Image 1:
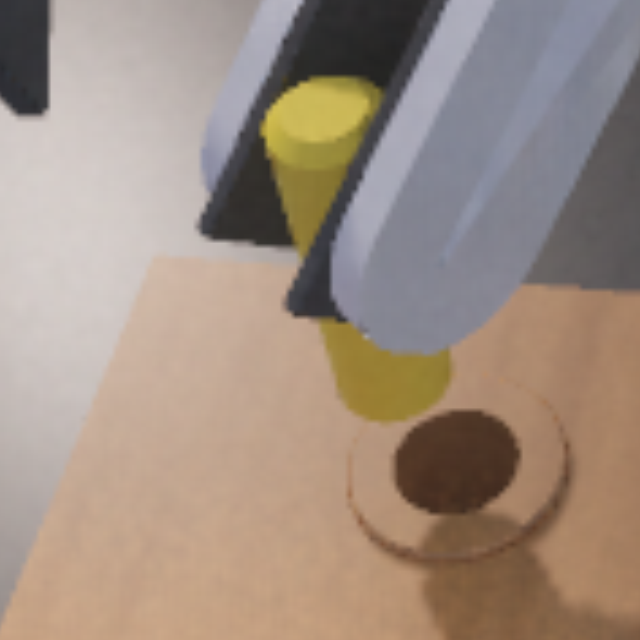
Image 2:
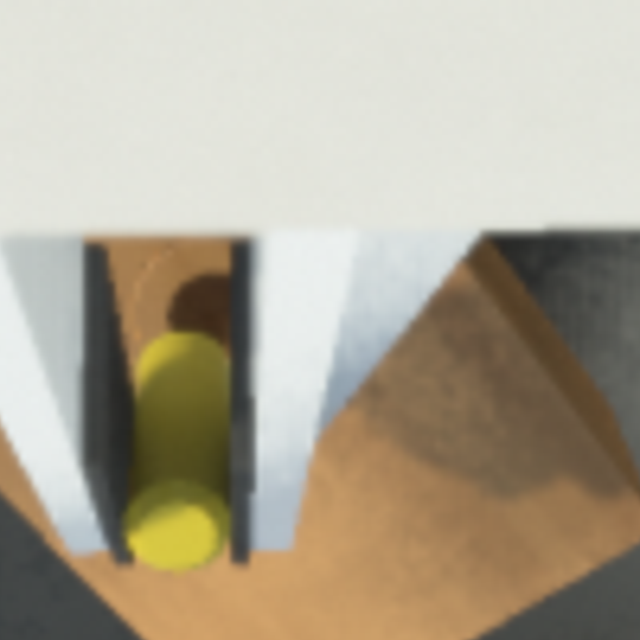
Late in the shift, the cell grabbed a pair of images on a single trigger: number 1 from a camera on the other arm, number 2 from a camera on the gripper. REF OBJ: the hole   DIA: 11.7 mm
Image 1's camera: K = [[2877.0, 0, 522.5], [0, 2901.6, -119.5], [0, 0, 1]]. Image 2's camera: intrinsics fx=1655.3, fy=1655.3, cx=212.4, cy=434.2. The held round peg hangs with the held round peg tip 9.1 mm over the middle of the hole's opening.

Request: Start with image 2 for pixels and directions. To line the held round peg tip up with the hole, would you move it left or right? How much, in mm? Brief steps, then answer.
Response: Tip at x=184, y=366, hole at x=216, y=316
Gap along the axis ≈ 9.1 mm
Pushed straight in, it lands at x=185, y=330
Its miss has a component of 30.8 px left
Scale that way ≈ 8.43 px/mm
Offset = 30.8 / 8.43 = 3.7 mm
=> right, 3.7 mm

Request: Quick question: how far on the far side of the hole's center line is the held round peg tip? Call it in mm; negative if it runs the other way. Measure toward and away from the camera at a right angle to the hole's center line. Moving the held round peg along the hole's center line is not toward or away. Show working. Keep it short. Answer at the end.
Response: Image 2: tip at x=184, y=366, hole at x=216, y=316
Image 1: tip at x=397, y=386, hole at x=456, y=461
Let g be the gap along the axis, d the offset away from image 2's camera, and s the offset to the right in image 2
s ≈ -3.7 mm
In image 2 it looks 5.6 mm out along the axis: 0.44 g + 0.9 d + 0.02 s = 5.6
In image 1 it looks 7.6 mm out along the axis: 0.63 g - 0.34 d - 0.7 s = 7.6
Solving: g = 9.0 mm, d = 1.9 mm
=> 1.9
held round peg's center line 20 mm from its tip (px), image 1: x=356, y=234
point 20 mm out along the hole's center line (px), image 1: x=418, y=315
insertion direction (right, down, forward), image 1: [0.14, 0.75, 0.65]
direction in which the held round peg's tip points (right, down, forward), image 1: [0.14, 0.75, 0.65]
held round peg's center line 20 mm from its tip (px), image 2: x=180, y=455
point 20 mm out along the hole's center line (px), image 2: x=216, y=397
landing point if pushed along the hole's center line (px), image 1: x=415, y=450
